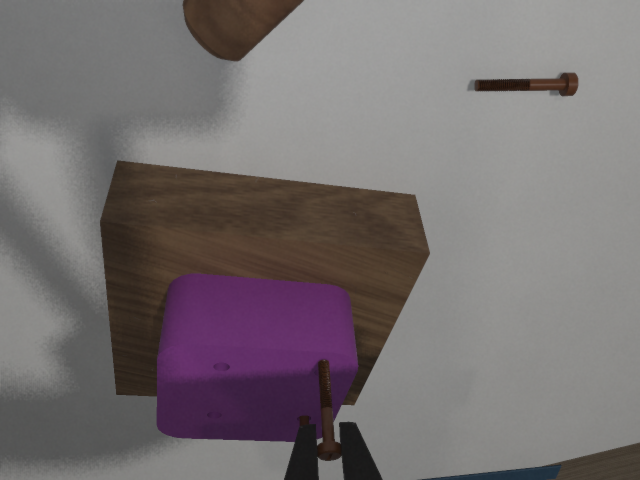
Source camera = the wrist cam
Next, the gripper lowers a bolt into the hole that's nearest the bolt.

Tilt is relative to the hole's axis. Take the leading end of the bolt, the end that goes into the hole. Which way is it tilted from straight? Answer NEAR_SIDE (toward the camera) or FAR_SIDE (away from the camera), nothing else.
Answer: NEAR_SIDE
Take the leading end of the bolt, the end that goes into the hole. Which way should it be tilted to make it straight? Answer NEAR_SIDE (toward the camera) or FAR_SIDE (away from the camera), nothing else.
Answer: FAR_SIDE
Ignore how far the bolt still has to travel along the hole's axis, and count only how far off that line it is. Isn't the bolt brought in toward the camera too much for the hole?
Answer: Yes
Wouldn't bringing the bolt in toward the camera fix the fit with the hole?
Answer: No
